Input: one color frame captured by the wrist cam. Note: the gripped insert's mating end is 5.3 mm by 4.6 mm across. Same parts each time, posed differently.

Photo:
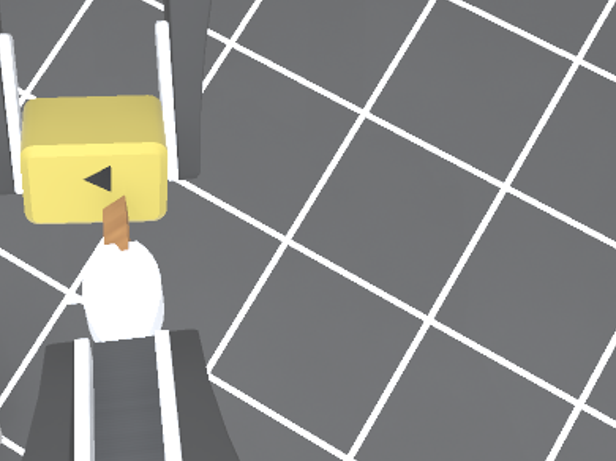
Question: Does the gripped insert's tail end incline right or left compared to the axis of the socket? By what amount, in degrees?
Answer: 0 degrees
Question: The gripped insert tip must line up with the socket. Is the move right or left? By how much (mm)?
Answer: left, 2.9 mm
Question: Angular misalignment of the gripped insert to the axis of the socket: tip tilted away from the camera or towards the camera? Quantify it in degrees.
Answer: 0 degrees
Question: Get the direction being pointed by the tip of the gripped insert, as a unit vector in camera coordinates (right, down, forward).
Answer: [-0.04, -0.67, 0.74]

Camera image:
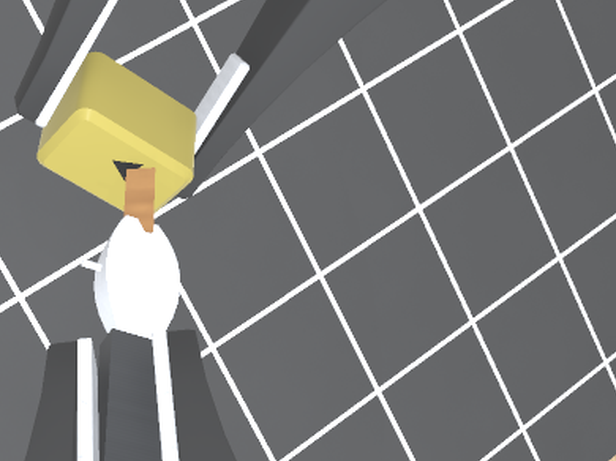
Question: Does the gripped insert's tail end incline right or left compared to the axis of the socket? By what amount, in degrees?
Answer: right, 3 degrees
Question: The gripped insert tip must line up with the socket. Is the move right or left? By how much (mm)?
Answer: left, 2.9 mm
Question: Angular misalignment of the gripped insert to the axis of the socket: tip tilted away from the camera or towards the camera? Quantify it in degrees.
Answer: towards, 1 degree
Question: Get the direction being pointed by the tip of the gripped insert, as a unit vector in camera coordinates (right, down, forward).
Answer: [0.04, -0.79, 0.61]

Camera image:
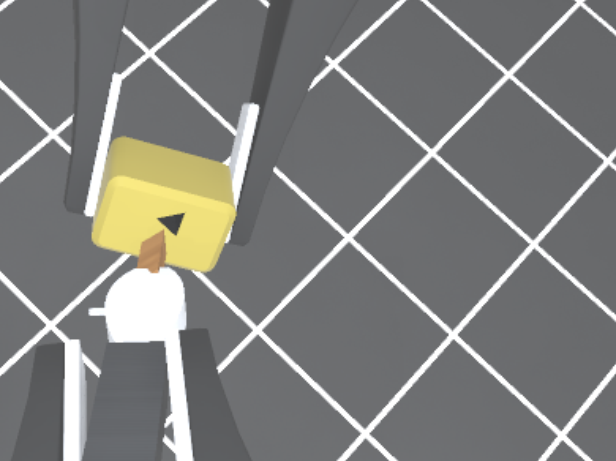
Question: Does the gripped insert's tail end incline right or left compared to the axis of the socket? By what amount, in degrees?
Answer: left, 4 degrees
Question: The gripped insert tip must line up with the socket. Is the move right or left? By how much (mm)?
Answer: right, 3.0 mm
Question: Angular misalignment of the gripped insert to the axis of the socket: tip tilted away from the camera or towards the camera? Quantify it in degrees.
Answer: away, 6 degrees
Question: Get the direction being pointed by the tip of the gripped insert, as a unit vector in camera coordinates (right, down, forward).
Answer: [0.10, -0.53, 0.84]

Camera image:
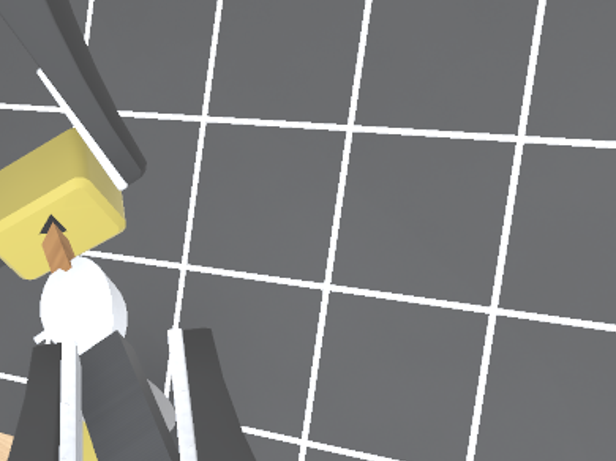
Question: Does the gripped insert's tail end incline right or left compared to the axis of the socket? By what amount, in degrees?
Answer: right, 9 degrees
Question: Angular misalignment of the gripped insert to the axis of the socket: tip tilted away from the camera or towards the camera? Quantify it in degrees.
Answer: away, 10 degrees
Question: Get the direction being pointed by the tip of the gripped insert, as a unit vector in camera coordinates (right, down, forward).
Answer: [-0.25, -0.56, 0.79]

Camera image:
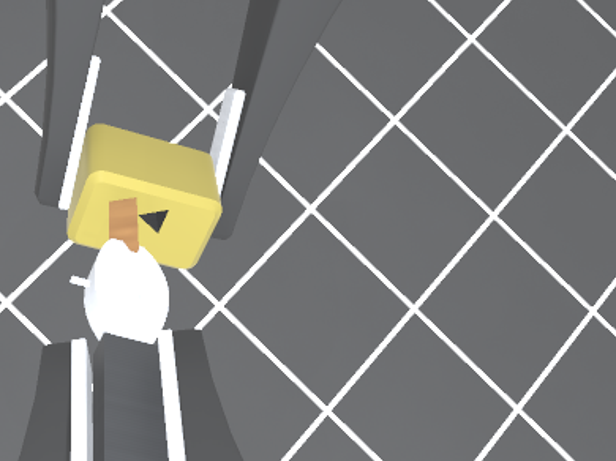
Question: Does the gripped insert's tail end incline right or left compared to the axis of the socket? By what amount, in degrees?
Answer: left, 1 degree
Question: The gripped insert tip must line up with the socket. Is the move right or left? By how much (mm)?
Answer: right, 5.6 mm
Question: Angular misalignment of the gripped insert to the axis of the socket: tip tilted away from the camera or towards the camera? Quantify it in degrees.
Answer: towards, 1 degree
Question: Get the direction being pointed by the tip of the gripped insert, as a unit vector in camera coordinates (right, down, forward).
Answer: [-0.02, -0.68, 0.74]

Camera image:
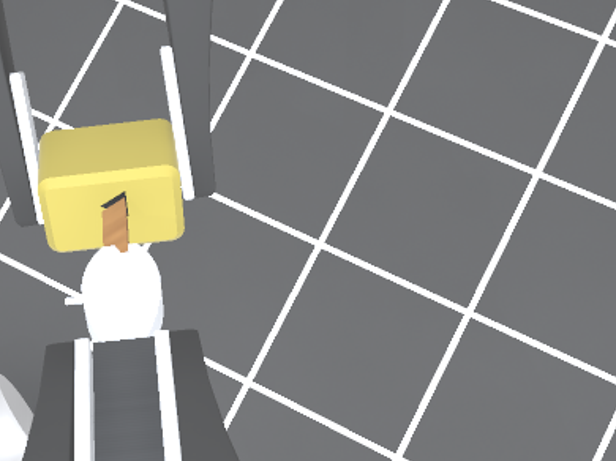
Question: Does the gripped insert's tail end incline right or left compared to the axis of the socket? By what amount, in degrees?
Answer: 0 degrees
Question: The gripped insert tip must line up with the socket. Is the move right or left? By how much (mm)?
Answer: 0.0 mm
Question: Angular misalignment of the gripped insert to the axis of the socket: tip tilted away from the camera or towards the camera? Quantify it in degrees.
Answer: 0 degrees
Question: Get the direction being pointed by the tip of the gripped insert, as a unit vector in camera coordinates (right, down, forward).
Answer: [-0.04, -0.66, 0.75]

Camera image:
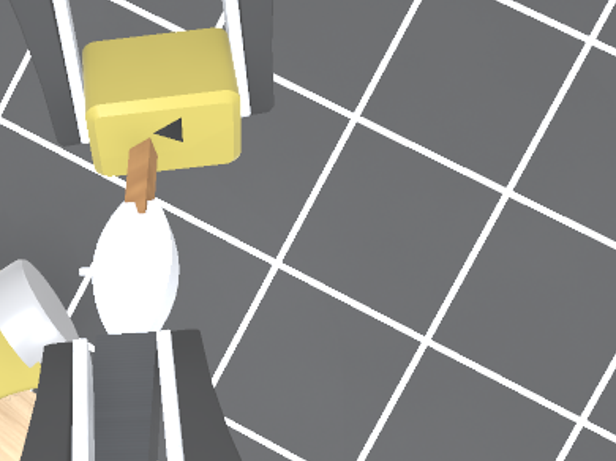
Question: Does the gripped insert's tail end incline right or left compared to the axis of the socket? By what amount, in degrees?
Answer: left, 8 degrees
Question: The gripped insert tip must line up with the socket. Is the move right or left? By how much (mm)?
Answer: right, 4.9 mm
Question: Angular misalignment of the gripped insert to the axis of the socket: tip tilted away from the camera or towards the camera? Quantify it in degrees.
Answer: towards, 7 degrees
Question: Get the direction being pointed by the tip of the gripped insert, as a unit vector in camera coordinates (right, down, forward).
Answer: [0.07, -0.88, 0.47]

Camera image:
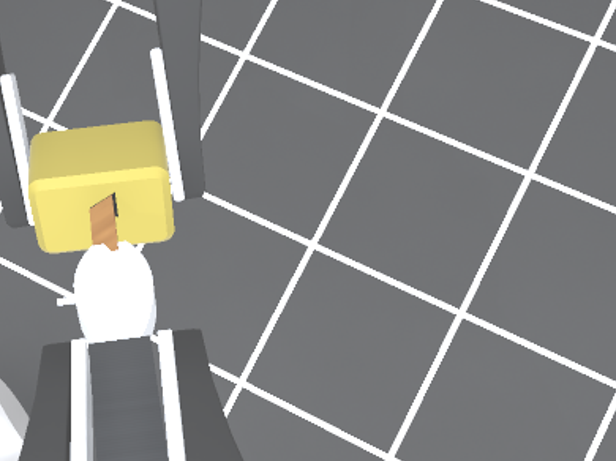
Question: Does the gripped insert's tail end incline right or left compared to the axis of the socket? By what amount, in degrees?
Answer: right, 2 degrees
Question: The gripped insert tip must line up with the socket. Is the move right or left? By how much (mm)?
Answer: right, 0.5 mm
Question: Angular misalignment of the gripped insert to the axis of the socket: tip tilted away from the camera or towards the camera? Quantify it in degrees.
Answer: towards, 1 degree
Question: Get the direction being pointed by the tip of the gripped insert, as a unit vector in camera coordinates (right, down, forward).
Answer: [-0.08, -0.67, 0.73]
